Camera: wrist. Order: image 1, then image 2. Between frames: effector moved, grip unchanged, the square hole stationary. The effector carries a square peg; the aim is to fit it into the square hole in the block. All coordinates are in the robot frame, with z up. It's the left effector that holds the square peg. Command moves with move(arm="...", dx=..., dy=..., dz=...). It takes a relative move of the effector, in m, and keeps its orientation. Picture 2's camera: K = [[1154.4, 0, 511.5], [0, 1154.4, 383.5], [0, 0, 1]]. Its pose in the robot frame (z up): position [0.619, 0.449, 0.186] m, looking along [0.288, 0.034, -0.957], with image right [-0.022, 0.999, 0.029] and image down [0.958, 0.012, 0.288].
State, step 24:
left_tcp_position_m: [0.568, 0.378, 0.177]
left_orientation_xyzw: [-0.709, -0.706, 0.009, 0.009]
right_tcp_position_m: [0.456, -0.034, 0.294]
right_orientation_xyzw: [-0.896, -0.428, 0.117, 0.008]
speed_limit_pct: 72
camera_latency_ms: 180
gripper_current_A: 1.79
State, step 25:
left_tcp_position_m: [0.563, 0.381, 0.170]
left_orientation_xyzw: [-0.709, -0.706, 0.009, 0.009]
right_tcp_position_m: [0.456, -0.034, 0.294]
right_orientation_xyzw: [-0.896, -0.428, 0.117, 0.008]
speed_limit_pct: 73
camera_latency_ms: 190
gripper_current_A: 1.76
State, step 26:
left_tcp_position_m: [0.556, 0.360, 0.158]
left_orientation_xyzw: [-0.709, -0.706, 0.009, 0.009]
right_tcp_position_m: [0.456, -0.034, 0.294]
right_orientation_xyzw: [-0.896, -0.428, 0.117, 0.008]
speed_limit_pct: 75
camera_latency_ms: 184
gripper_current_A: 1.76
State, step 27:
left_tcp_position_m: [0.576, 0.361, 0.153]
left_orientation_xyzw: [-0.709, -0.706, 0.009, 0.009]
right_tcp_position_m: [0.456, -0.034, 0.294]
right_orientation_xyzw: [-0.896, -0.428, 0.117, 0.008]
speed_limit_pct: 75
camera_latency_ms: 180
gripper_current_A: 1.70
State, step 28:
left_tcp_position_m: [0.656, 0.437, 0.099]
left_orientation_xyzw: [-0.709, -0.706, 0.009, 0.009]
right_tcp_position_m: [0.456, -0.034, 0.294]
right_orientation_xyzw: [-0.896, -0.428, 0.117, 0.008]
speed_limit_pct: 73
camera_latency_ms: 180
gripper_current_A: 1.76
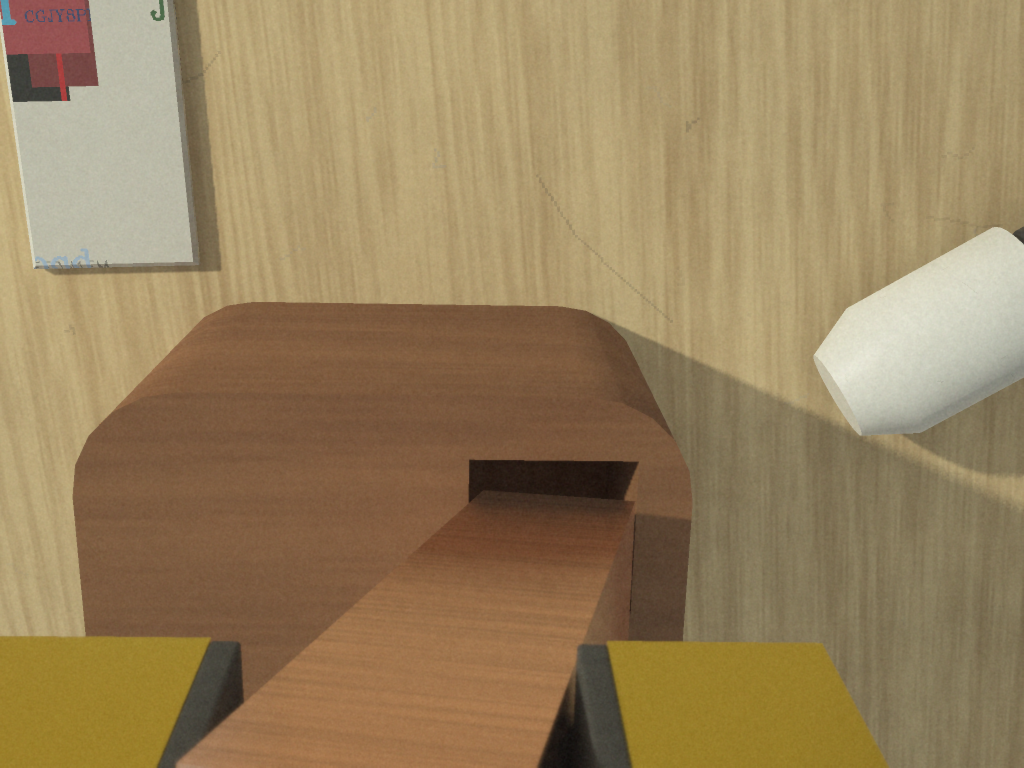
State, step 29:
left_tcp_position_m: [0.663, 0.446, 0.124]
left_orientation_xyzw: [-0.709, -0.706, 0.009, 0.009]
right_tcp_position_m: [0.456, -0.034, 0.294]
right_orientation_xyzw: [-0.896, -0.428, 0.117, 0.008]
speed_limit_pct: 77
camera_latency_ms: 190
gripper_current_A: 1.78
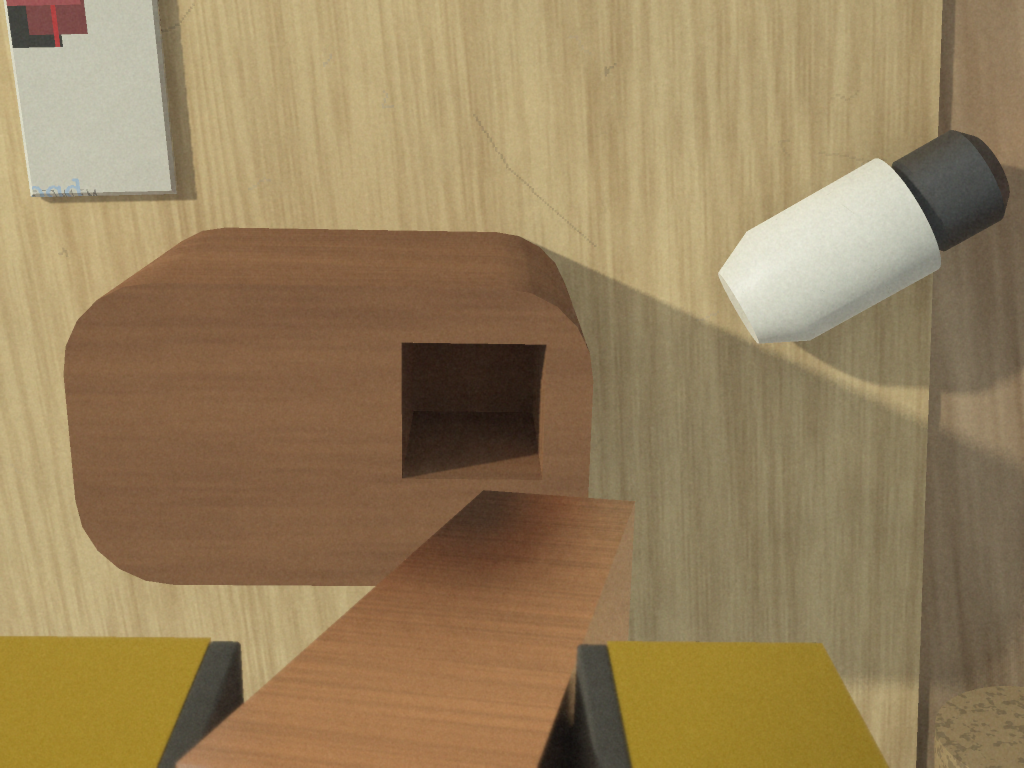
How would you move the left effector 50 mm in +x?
move(arm="left", dx=0.050, dy=0.000, dz=0.000)
